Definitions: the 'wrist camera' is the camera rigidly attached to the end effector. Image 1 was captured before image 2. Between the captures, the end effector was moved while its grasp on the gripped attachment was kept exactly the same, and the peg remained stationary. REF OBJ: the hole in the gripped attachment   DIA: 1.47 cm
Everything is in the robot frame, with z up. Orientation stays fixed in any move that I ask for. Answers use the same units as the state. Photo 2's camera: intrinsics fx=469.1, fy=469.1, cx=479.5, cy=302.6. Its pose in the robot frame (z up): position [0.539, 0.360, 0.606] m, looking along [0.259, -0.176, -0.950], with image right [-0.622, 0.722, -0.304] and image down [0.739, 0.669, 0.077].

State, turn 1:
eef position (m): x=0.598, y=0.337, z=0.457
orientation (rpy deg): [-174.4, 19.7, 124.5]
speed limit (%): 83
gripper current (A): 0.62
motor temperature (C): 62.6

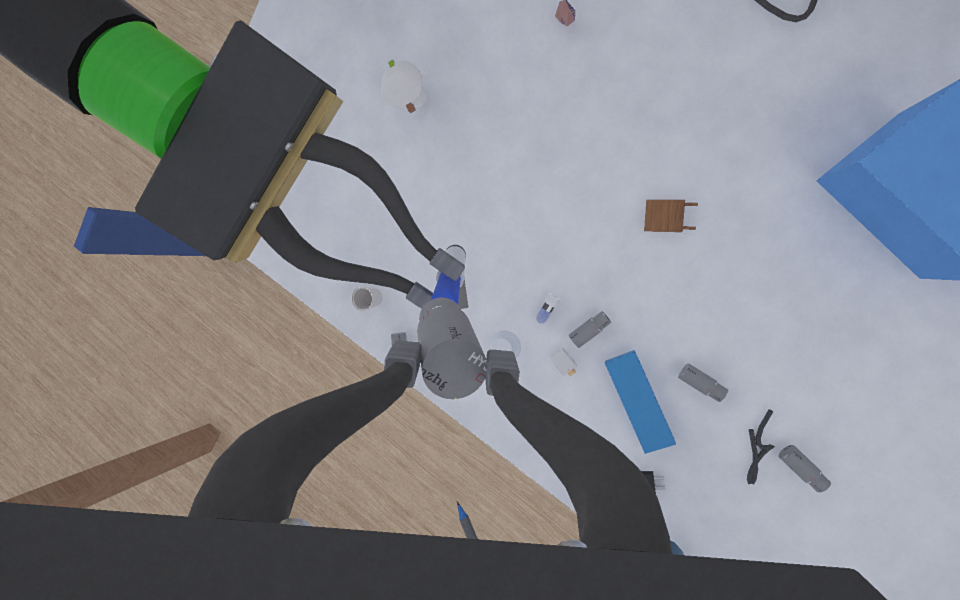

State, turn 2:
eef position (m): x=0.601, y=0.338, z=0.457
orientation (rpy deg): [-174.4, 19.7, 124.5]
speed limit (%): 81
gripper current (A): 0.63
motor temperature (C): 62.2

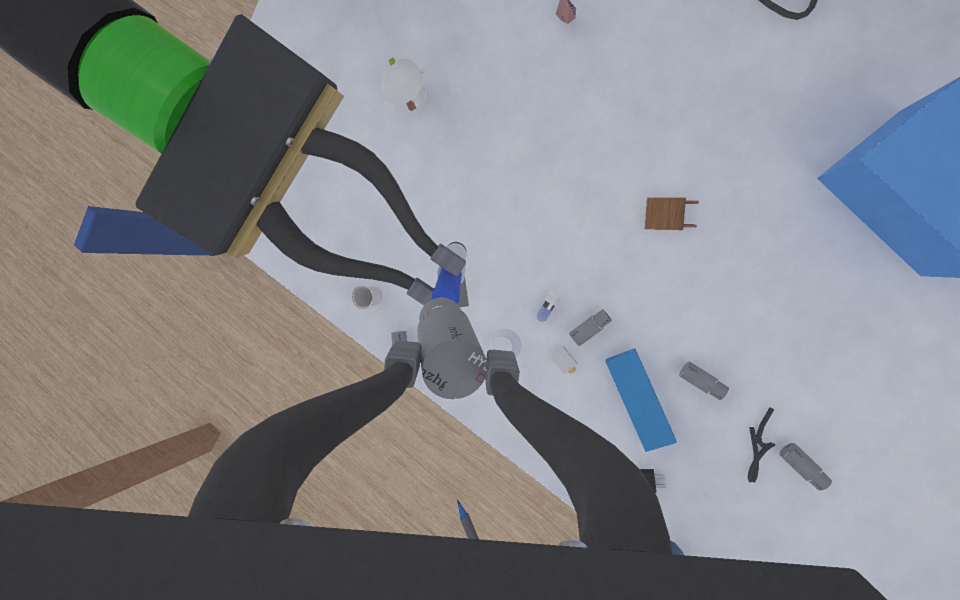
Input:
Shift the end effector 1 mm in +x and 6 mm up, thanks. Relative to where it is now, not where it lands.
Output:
x=0.001, y=0.000, z=0.006
